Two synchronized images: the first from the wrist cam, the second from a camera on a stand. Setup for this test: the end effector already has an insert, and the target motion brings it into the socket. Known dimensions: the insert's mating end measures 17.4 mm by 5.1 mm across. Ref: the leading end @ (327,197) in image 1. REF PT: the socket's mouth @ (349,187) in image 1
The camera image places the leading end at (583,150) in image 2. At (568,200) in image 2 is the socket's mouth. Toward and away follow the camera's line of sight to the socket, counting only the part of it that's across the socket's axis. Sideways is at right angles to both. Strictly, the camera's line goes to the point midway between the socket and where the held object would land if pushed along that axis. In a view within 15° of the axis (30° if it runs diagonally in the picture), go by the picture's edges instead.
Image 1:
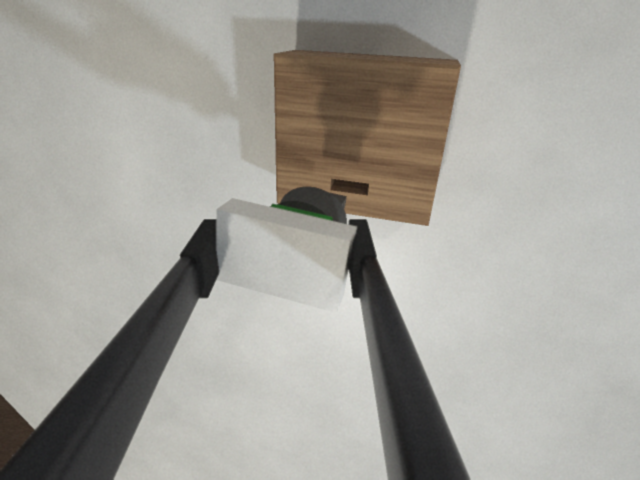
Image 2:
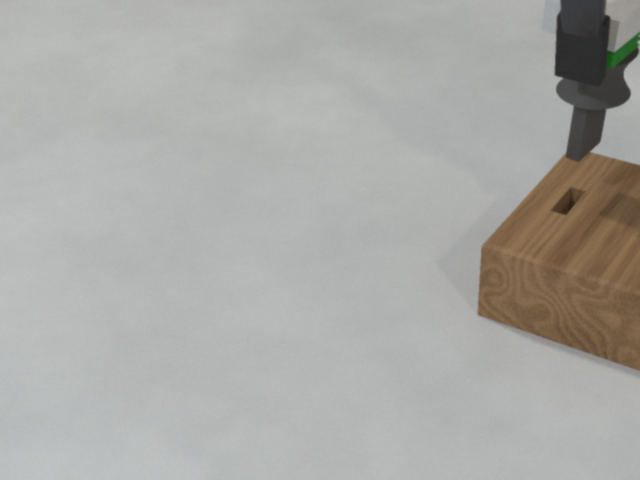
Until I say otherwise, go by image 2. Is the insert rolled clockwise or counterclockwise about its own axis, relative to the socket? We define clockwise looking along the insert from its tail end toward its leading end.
clockwise
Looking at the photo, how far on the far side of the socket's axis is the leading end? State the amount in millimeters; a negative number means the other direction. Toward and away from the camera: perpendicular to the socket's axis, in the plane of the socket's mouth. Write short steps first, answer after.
Image 2: leading end at (583,150), socket at (568,200)
Image 1: leading end at (327,197), socket at (349,187)
Let g be the gap along the axis, d the offset away from image 2's camera, and s the offset to the right in image 2
s ≈ 3.2 mm
In image 2 it looks 18.2 mm out along the axis: 0.85 g + 0.53 d = 18.2
In image 1 it looks -6.4 mm across the axis (right is positive): -0.75 d - 0.67 s = -6.4
Solving: g = 17.9 mm, d = 5.7 mm
Final answer: 5.7
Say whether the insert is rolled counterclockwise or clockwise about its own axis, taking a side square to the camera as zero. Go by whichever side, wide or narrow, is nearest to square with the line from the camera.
clockwise
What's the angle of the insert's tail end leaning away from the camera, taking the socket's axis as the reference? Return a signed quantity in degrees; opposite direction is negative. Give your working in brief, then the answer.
Leading end at (583,150)
50 mm back along its center line: (605,19)
If it were straight, that would be at (597,18)
The difference has a component of 0.6 px towards the camera
At about 1.23 px/mm, that's 0.6 / 1.23 = 0.5 mm
Its tail end leans asin(0.5 / 50) = 1° that way, so its leading end points away from the camera
Final answer: -1
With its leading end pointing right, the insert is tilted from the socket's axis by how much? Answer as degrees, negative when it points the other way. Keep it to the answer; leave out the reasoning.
-3
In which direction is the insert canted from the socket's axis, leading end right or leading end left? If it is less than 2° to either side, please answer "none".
left
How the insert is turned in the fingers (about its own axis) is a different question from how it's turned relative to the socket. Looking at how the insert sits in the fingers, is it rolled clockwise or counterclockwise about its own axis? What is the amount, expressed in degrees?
clockwise, 7°
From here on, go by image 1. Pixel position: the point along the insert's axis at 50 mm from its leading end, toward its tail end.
(289,247)
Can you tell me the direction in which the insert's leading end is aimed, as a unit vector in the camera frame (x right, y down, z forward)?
[0.26, -0.42, 0.87]
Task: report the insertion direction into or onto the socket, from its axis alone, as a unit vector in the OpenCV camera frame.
[0.26, -0.47, 0.84]
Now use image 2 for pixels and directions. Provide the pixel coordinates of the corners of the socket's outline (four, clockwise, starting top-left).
(570,186), (586,191), (566,215), (550,210)
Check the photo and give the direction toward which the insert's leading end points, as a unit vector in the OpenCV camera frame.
[-0.02, 0.81, 0.58]
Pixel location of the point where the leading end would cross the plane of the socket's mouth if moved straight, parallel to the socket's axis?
(578,193)
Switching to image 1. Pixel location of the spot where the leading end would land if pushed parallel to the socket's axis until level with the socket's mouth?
(336,183)
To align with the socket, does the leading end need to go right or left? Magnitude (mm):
right, 6.4 mm
